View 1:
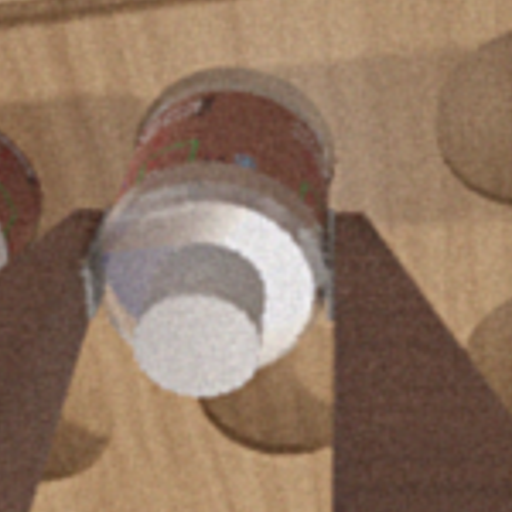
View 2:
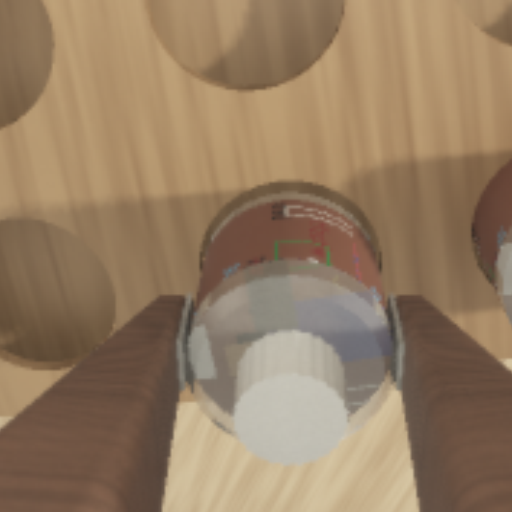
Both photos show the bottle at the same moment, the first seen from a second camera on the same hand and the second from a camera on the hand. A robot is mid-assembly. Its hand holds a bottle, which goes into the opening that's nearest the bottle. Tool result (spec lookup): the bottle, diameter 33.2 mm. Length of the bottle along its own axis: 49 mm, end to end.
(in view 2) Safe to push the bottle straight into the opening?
Yes. It's lined up and straight, so guide it straight in.
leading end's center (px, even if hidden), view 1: [234, 162]
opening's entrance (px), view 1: [235, 158]
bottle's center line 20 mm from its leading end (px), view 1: [222, 224]
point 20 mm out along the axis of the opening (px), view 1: [223, 219]
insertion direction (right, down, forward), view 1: [0.00, -0.43, 0.90]
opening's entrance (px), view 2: [290, 265]
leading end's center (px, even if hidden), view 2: [290, 268]
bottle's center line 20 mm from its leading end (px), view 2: [290, 320]
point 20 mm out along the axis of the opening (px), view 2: [290, 316]
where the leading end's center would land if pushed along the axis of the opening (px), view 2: [290, 265]
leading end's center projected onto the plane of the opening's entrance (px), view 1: [235, 158]
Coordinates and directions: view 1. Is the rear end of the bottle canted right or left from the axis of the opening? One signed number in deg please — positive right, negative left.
0
